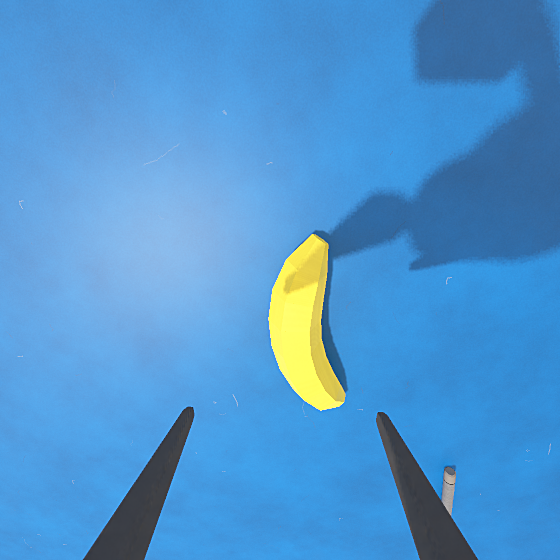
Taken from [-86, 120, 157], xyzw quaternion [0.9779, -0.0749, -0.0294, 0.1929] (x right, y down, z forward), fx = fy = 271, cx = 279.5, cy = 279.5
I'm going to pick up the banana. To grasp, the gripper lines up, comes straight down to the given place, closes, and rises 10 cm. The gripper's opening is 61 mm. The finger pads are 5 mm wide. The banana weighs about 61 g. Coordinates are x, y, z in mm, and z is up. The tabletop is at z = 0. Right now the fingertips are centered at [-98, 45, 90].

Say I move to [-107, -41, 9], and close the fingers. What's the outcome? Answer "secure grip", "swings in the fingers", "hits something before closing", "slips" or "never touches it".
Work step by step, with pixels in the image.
Open fingertips: [250, 406] and [333, 408]
Their height above the table: 9 mm
Way in: clear.
Between the pads: nothing. They close 1 mm to the side of it.
Answer: never touches it
